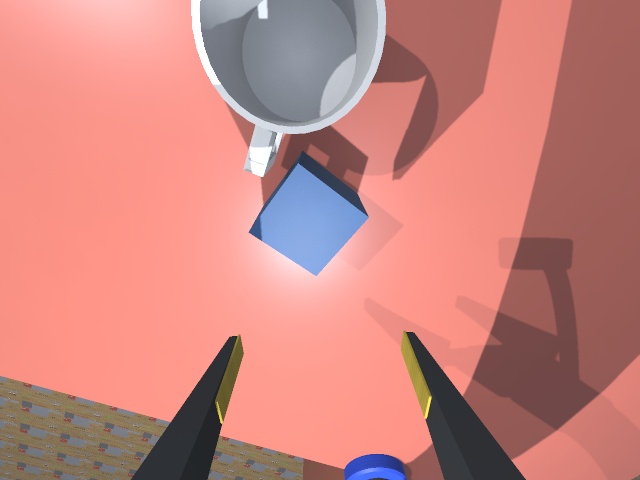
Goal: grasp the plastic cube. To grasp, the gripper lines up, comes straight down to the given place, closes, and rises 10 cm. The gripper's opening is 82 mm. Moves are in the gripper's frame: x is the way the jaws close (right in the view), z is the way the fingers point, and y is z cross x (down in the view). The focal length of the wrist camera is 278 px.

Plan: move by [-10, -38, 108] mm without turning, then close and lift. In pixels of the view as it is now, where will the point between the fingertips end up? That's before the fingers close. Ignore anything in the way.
[306, 206]

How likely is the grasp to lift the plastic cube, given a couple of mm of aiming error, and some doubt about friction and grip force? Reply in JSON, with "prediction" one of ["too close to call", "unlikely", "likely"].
{"prediction": "too close to call"}

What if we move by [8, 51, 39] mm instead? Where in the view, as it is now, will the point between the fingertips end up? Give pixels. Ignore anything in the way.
[333, 353]

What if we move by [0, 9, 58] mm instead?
[320, 290]

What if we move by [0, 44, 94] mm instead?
[321, 299]

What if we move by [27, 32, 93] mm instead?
[352, 287]

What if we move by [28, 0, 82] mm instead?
[356, 261]

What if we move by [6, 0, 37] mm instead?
[329, 297]

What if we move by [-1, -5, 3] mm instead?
[319, 329]
